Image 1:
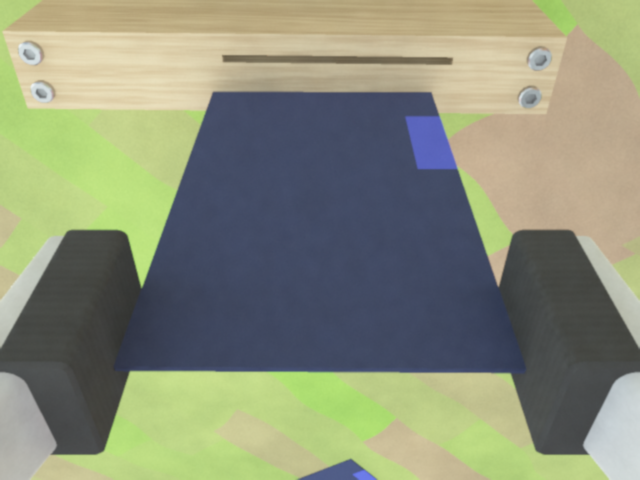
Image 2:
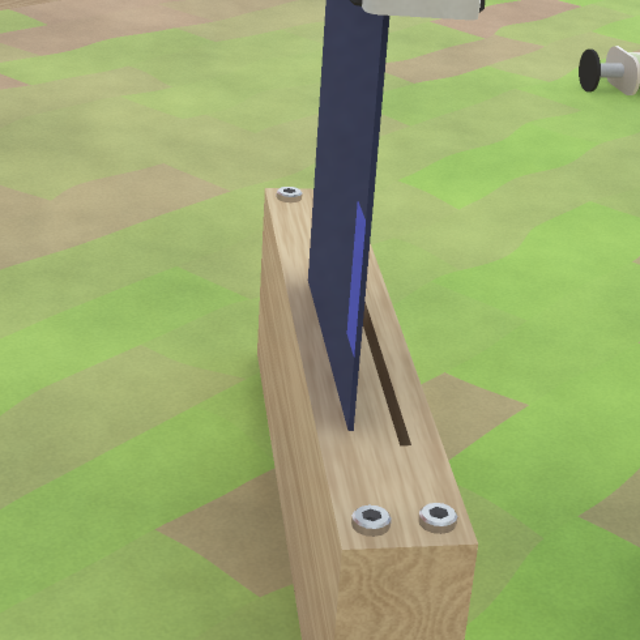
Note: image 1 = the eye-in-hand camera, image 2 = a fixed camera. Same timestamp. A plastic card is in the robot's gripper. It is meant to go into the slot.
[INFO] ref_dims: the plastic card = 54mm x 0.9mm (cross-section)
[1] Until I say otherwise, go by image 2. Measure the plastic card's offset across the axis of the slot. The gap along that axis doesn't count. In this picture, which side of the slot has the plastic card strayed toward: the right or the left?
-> It has strayed toward the left.
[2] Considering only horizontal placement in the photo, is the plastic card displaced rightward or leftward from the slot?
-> It's displaced leftward.
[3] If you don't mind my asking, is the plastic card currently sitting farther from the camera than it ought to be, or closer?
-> farther
